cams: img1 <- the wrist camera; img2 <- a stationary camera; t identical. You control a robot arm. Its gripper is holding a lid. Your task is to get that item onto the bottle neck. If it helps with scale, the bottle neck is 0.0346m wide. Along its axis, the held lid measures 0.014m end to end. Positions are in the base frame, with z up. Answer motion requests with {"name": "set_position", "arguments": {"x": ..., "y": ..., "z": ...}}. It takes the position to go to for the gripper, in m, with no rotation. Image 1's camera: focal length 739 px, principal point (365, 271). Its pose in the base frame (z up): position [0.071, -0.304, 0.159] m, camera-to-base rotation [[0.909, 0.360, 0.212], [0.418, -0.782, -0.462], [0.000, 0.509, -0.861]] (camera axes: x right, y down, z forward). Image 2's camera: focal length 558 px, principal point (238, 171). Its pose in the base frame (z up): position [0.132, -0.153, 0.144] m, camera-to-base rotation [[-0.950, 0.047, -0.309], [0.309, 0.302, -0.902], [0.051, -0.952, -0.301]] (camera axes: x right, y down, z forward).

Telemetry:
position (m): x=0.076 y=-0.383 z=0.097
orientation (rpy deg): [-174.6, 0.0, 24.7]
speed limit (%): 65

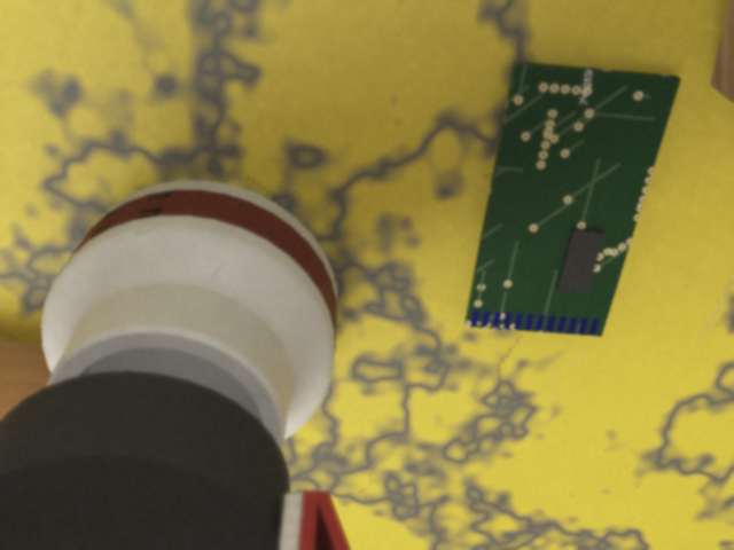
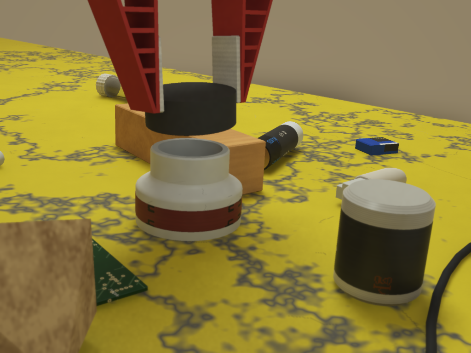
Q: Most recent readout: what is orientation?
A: [-174.6, 0.0, 24.7]
